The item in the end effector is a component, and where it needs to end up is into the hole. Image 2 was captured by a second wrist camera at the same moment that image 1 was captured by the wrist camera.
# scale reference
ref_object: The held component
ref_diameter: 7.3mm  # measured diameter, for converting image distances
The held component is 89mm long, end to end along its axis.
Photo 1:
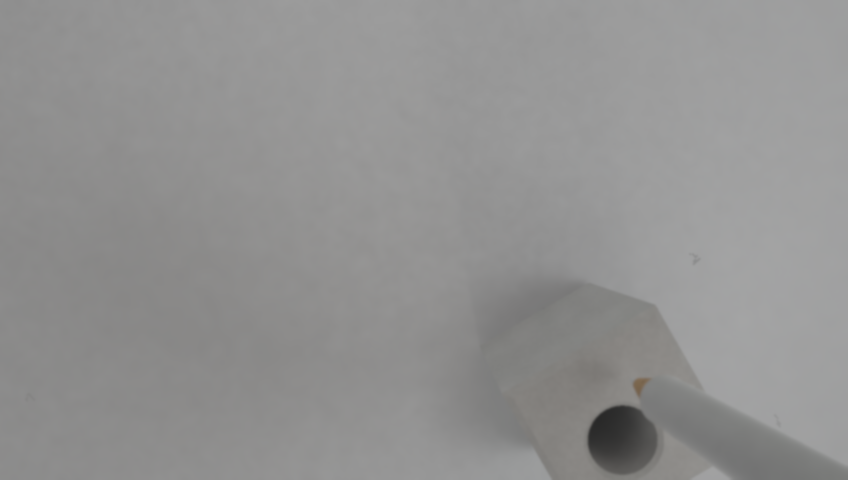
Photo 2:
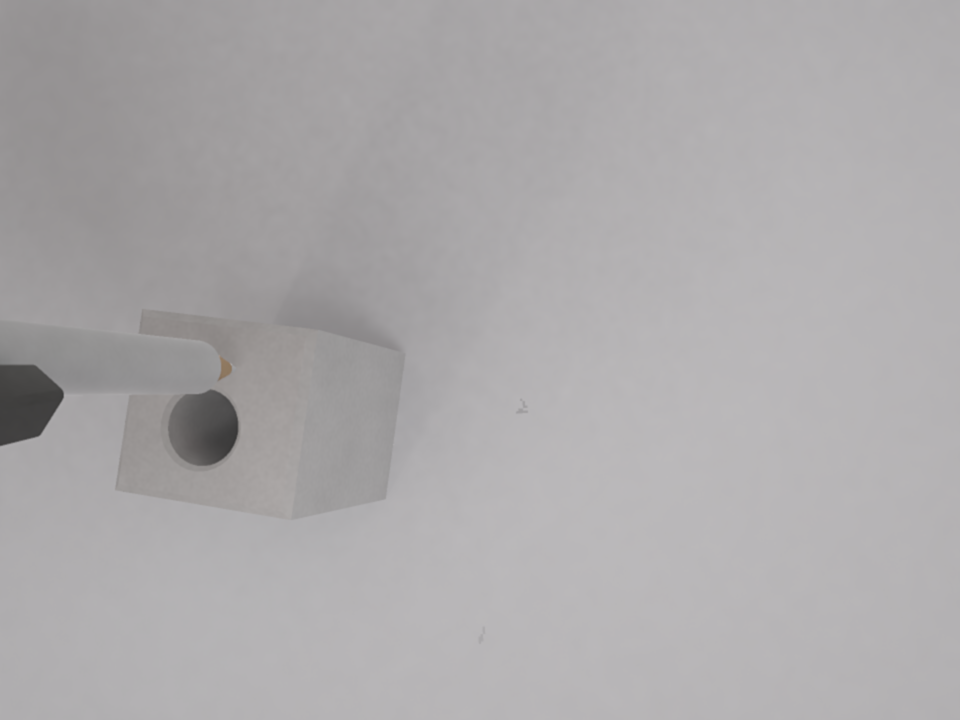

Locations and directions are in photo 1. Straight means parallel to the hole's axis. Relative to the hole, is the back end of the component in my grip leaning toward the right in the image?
Yes
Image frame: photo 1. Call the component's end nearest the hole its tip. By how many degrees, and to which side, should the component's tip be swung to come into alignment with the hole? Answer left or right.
4 degrees, right
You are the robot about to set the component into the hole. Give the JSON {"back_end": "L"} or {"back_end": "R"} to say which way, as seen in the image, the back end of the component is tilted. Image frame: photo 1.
{"back_end": "R"}
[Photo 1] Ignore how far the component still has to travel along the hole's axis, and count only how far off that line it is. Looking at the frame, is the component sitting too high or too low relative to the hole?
Too high
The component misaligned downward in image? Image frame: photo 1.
No
